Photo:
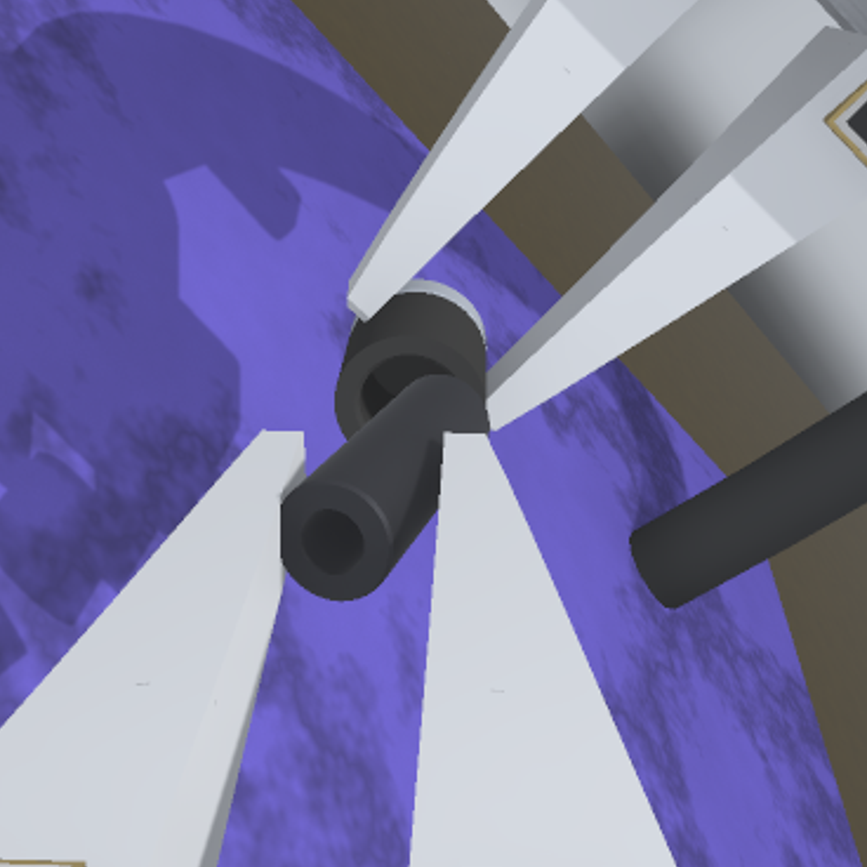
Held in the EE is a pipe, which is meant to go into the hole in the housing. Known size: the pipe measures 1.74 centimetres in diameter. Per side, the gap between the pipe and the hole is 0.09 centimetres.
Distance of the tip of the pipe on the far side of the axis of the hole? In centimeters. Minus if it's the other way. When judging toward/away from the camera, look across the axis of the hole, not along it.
-0.4
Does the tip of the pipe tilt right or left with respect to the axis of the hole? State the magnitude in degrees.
right, 15°
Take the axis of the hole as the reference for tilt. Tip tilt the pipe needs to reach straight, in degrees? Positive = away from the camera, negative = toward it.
-8°
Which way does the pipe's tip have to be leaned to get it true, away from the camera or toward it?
Toward
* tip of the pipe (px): (442, 422)
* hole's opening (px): (409, 405)
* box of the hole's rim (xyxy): [359, 359, 460, 450]
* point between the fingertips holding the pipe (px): (374, 460)
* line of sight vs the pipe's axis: 25°
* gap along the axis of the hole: 1.3 cm
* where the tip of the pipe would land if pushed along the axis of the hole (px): (444, 387)
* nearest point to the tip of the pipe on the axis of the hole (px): (405, 440)
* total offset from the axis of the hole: 0.8 cm
